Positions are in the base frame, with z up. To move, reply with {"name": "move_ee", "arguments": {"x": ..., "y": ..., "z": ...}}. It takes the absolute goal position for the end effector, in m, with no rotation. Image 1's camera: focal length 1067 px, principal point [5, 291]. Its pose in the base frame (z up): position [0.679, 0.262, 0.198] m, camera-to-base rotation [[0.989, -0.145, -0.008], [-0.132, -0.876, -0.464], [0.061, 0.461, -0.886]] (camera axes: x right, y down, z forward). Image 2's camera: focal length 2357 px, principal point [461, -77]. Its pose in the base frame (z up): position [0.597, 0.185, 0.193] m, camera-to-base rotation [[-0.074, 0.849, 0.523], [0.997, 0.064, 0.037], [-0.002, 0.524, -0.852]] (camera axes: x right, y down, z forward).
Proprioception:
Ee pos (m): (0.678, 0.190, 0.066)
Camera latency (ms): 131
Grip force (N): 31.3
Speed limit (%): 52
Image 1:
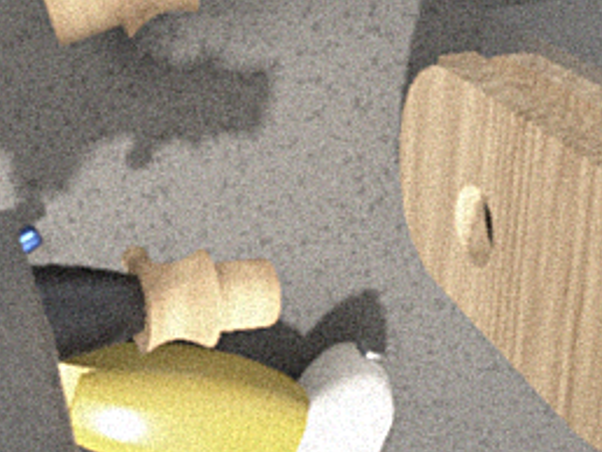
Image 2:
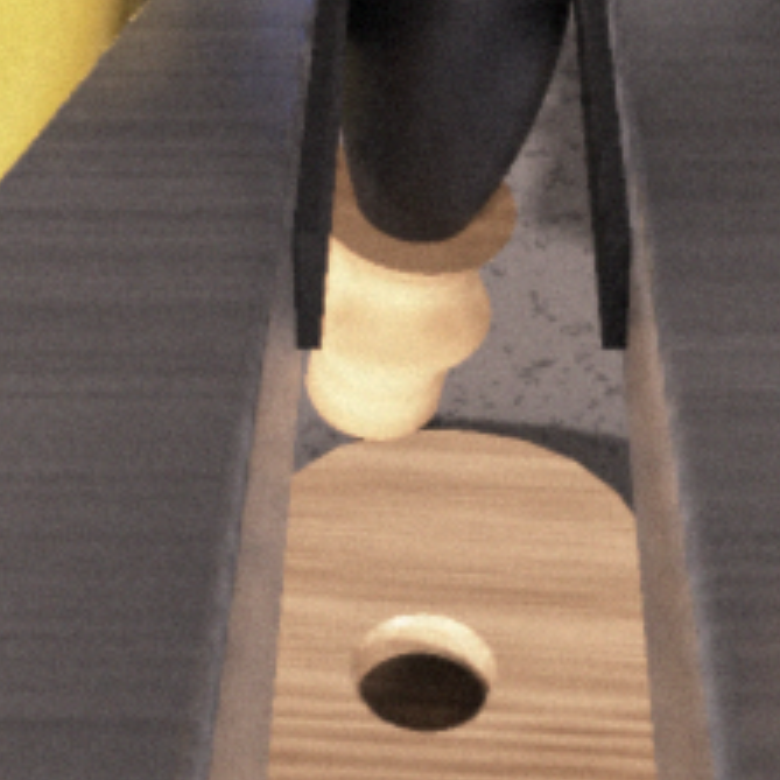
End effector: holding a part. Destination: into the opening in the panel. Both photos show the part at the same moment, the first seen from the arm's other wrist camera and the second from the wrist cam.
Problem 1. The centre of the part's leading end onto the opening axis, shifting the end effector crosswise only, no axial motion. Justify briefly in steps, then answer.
Now at (0.678, 0.190, 0.066)
Move by (0.000, 0.006, 0.000)
x: 0.678 + 0.000 = 0.678
y: 0.190 + 0.006 = 0.196
z: 0.066 + 0.000 = 0.066
=> {"name": "move_ee", "arguments": {"x": 0.678, "y": 0.196, "z": 0.066}}
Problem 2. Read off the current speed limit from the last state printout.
52%
